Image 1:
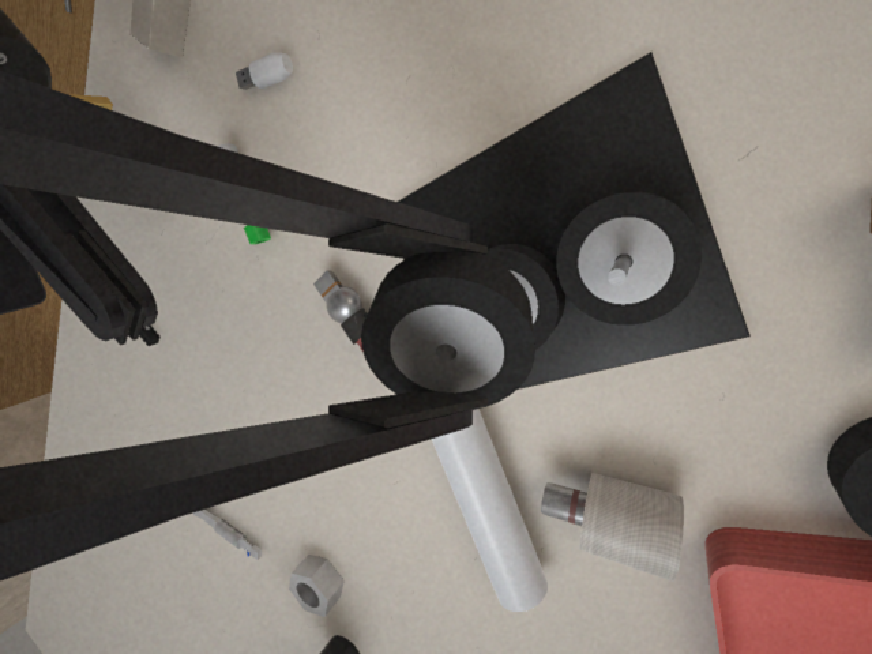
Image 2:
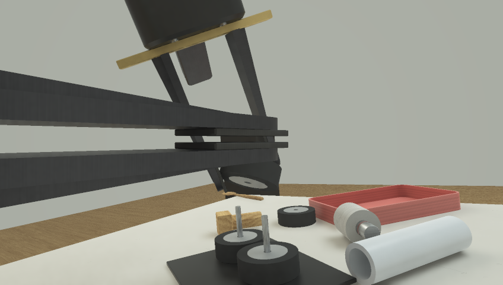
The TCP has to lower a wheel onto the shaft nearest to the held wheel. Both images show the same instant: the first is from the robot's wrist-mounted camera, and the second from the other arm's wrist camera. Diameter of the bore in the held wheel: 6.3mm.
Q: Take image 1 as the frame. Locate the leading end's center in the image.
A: x=451, y=318

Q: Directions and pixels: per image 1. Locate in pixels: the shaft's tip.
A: x=476, y=324

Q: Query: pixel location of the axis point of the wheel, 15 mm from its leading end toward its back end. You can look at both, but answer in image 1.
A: x=447, y=348

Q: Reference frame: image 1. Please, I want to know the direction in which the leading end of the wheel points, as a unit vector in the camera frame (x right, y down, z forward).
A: [0.12, -0.60, 0.79]

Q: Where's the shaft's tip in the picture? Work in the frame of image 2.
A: x=264, y=215

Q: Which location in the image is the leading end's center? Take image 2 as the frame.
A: x=247, y=182

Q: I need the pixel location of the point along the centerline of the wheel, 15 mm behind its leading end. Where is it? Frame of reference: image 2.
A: x=251, y=165

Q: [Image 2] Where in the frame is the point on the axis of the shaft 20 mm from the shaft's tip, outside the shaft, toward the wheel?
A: x=262, y=191

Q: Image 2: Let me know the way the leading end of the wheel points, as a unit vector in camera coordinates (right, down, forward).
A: [-0.22, 0.91, -0.34]

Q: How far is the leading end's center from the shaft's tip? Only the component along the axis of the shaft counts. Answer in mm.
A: 27.8 mm

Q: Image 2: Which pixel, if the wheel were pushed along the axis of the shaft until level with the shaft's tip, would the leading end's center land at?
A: x=250, y=216

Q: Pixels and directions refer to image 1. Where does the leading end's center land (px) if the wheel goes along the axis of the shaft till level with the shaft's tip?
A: x=482, y=297

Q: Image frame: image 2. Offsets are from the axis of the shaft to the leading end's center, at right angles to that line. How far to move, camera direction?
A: 2.0 mm toward the camera.

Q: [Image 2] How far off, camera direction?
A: 2.0 mm too far from the camera.

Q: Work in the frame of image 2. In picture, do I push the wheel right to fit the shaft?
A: Yes

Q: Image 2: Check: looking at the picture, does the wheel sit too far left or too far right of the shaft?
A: Too far left

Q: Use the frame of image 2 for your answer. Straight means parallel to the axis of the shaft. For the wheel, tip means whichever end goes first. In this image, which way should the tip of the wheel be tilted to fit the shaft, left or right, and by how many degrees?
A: Right, 18 degrees

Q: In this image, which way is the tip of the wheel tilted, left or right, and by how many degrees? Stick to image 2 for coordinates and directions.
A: Left, 18 degrees

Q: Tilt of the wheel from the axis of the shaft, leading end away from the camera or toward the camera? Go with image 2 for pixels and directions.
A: Toward

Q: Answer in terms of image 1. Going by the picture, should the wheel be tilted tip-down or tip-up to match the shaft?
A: tip-down

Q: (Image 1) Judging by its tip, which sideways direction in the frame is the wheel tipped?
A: Left

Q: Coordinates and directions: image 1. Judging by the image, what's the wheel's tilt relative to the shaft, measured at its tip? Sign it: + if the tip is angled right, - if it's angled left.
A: -19°
